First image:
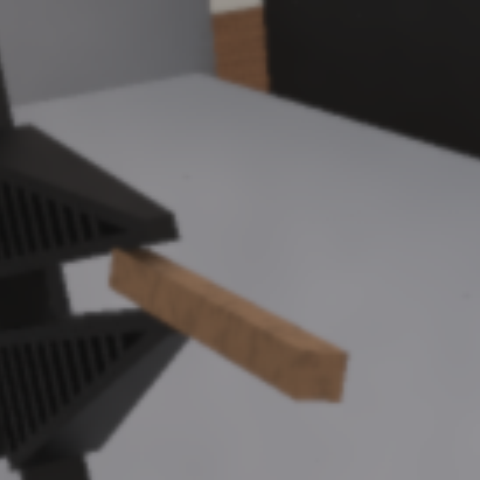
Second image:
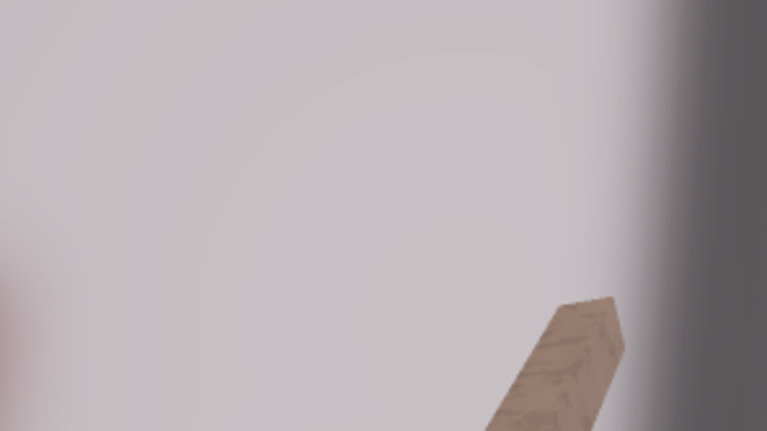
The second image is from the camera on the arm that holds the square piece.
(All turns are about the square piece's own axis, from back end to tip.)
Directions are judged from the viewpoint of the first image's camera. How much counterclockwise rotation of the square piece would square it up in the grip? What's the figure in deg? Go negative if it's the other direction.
15

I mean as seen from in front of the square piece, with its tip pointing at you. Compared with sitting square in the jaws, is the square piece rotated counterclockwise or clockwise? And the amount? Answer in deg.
15° clockwise

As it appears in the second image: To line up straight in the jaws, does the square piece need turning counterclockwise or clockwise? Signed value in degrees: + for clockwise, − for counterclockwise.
15

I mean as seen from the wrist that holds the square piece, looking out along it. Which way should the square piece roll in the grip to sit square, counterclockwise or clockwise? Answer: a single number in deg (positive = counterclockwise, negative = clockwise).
-15
